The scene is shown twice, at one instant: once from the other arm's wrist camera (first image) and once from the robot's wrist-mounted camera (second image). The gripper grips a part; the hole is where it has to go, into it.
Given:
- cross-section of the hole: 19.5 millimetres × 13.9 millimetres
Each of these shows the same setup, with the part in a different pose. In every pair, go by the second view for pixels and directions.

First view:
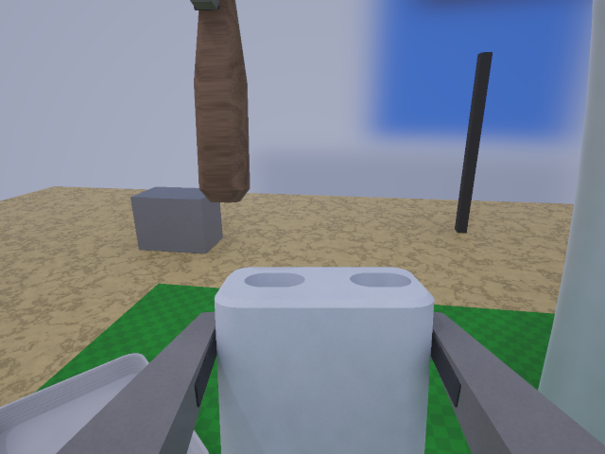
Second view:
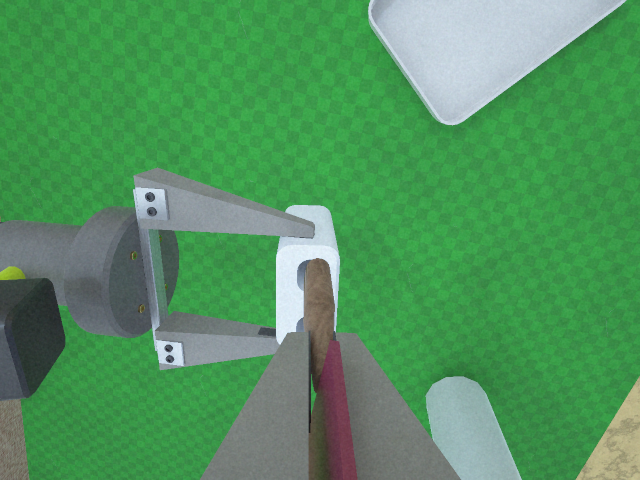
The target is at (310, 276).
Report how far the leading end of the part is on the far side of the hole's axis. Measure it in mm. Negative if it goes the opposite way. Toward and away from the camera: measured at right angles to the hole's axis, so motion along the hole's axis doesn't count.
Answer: -15.4
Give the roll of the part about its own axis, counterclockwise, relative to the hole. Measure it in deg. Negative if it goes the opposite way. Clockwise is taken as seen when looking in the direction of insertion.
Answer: -9.5
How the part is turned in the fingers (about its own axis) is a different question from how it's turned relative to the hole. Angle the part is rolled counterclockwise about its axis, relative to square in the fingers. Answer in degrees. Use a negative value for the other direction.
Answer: -9.5
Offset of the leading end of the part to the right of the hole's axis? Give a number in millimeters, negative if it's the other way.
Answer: 3.2
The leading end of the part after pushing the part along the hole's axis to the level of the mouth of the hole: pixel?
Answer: (315, 249)

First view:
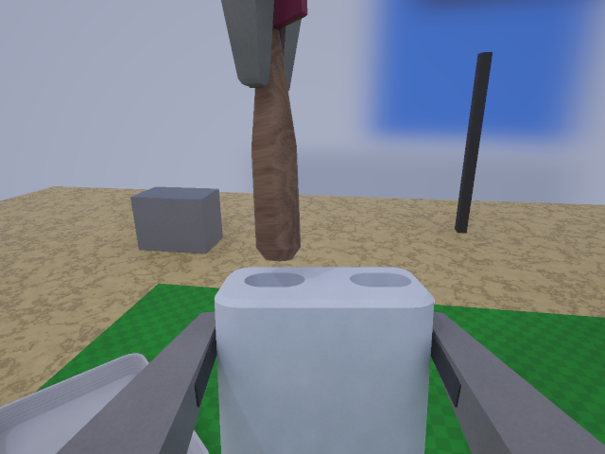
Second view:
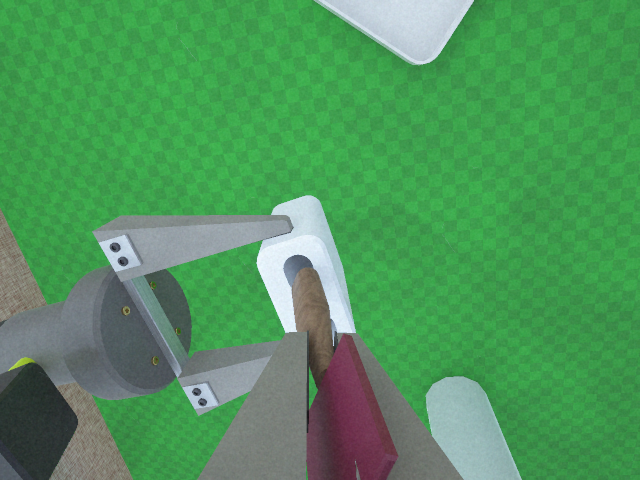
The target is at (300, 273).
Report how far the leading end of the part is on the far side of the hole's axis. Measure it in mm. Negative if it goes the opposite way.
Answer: 0.4
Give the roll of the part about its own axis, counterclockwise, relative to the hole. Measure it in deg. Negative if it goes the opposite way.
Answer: -40.7
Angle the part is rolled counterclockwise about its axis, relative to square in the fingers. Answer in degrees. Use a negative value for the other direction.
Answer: -19.9
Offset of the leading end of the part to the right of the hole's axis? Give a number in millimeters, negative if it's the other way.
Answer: 2.1
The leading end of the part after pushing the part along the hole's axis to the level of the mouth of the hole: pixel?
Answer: (304, 274)
